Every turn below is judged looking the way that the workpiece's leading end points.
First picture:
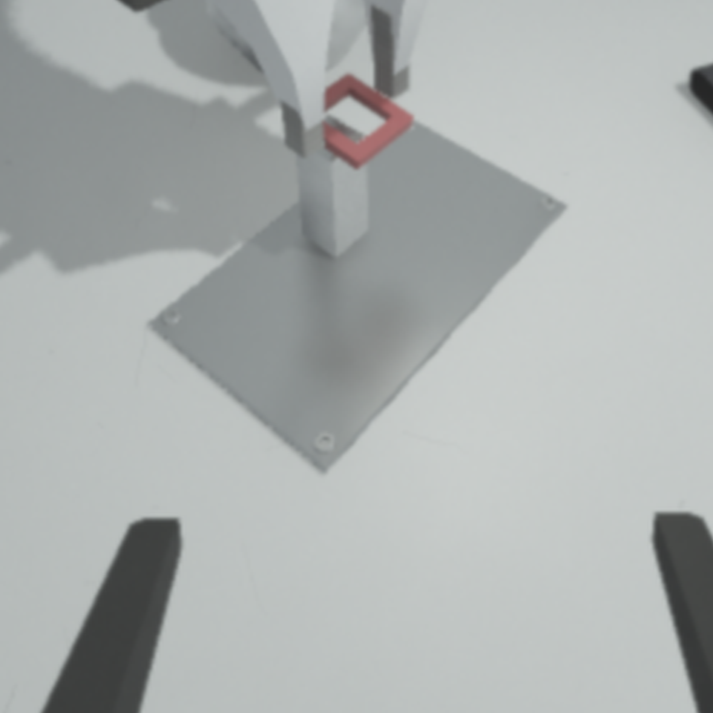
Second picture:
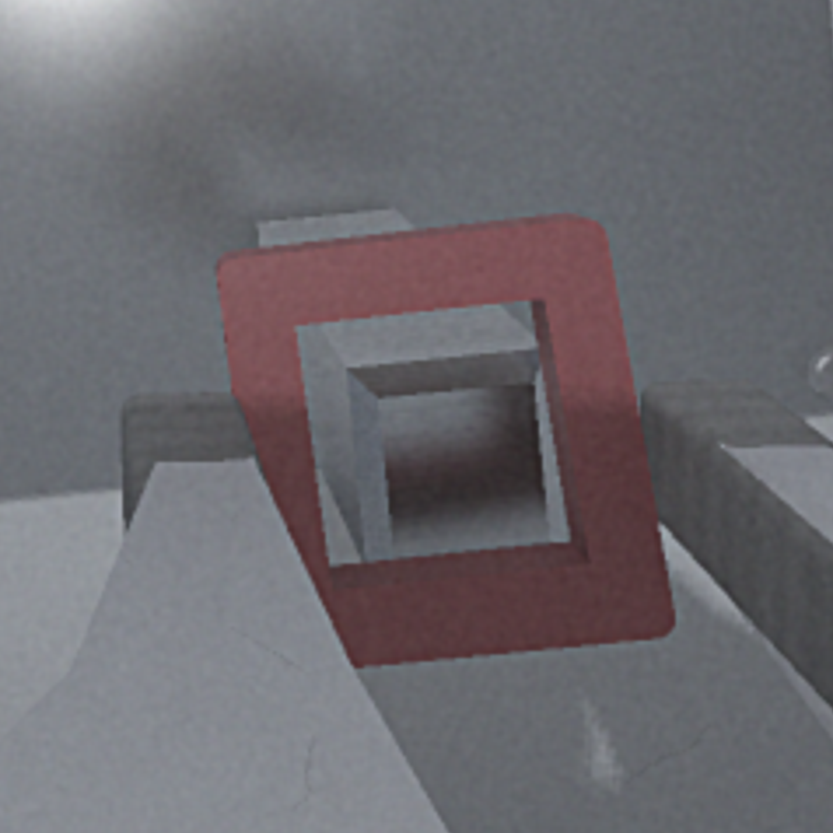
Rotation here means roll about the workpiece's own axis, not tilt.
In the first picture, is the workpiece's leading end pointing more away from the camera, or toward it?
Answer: Away
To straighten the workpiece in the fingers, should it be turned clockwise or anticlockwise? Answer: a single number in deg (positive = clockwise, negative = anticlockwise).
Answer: 6
